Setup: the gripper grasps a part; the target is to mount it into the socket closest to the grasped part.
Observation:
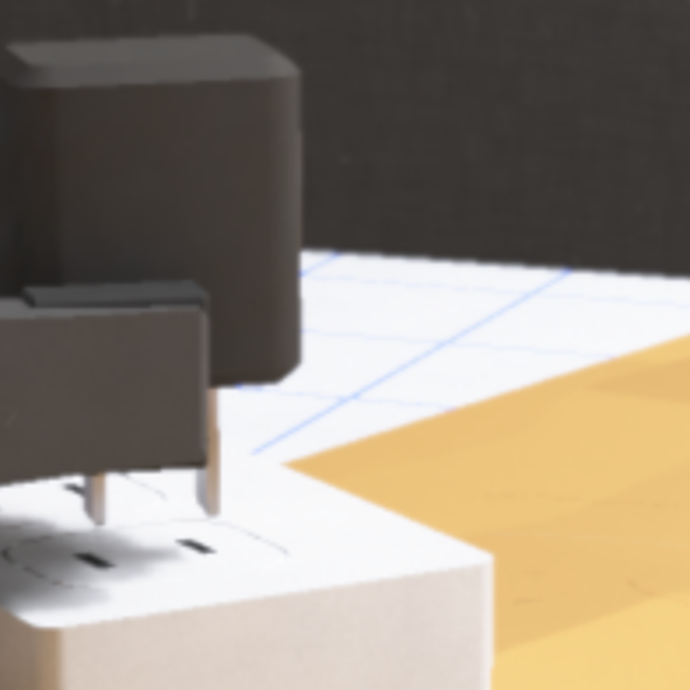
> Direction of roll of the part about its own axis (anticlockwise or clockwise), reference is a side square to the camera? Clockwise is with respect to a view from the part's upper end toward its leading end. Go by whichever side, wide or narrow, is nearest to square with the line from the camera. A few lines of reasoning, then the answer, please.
Across its leading end, its midline runs from (88,520) to (214,511)
Square to the camera, that would run from (86,517) to (216,515)
So it's rolled about 12° anticlockwise
So: anticlockwise

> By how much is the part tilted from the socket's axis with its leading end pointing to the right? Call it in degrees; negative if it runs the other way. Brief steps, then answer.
Leading end at (151,516)
50 mm back along its center line: (142,61)
If it were straight, that would be at (146,61)
The difference has a component of 4.5 px to the left
At about 9.4 px/mm, that's 4.5 / 9.4 = 0.5 mm
Its upper end leans asin(0.5 / 50) = 1° that way, so its leading end points to the right
So: 1

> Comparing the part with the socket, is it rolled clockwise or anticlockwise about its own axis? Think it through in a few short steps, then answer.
Across its leading end, its midline runs from (88,520) to (214,511)
Matched to the socket, that would run from (93,524) to (208,508)
So it's rolled about 16° clockwise
So: clockwise

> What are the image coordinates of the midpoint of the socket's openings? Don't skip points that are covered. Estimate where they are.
(145,553)

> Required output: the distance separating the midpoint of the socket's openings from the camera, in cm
45.6 cm

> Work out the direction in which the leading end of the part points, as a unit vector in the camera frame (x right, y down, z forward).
[0.01, 0.97, 0.26]

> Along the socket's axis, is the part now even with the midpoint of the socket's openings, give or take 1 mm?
no

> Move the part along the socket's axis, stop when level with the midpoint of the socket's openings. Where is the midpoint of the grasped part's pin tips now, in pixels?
(152,556)
